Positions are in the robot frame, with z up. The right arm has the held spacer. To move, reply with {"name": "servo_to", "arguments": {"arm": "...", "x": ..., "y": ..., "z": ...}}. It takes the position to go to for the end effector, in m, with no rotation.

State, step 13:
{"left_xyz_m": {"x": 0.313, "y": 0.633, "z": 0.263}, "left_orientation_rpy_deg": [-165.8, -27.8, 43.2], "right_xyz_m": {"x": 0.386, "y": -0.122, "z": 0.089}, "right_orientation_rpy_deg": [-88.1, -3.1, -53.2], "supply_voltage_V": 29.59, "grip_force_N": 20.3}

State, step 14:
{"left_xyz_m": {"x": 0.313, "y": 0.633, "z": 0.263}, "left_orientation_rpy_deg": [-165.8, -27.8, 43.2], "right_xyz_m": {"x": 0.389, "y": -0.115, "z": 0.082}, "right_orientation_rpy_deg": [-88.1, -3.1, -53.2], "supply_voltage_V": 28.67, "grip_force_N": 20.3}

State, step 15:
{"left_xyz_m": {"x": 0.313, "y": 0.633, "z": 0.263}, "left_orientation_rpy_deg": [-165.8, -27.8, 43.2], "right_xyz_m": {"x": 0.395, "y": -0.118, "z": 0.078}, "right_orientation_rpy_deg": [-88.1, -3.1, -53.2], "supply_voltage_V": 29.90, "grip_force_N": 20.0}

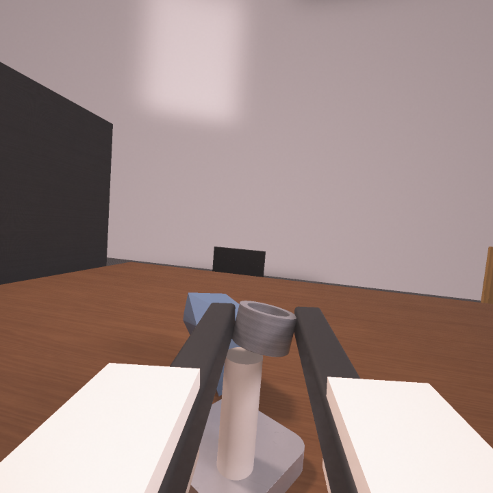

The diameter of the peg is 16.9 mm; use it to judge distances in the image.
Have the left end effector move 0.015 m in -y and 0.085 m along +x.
{"name": "servo_to", "arguments": {"arm": "left", "x": 0.398, "y": 0.618, "z": 0.263}}

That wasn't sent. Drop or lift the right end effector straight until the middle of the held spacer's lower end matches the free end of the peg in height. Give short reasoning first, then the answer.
Now at {"x": 0.395, "y": -0.118, "z": 0.078}
Move by {"x": 0.000, "y": 0.000, "z": -0.006}
x: 0.395 + 0.000 = 0.395
y: -0.118 + 0.000 = -0.118
z: 0.078 - 0.006 = 0.072
Answer: {"name": "servo_to", "arguments": {"arm": "right", "x": 0.395, "y": -0.118, "z": 0.072}}
